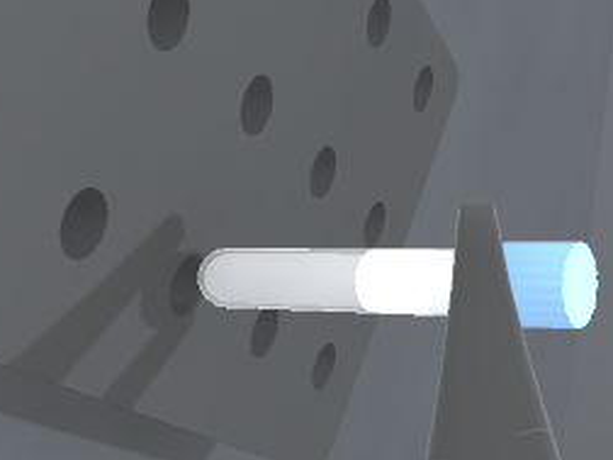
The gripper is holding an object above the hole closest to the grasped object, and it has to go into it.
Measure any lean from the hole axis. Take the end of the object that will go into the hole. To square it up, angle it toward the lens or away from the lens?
Toward the lens
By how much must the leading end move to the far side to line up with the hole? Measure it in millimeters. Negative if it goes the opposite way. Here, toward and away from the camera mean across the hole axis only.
0.8
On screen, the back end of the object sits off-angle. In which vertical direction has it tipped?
Up
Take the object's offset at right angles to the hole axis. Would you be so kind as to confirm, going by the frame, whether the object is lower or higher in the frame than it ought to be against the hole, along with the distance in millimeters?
Higher, 2.0 mm
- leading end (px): (205, 277)
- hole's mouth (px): (187, 285)
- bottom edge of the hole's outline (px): (178, 316)
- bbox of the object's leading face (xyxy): [196, 264, 214, 290]
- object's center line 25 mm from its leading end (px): (343, 280)
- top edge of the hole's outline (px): (197, 255)
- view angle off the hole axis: 60°
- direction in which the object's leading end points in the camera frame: [-0.87, -0.01, 0.50]
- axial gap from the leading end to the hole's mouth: 2.9 mm
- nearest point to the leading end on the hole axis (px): (204, 290)
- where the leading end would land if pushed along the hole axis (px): (189, 272)
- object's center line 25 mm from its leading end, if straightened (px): (353, 321)
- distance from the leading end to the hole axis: 2.1 mm
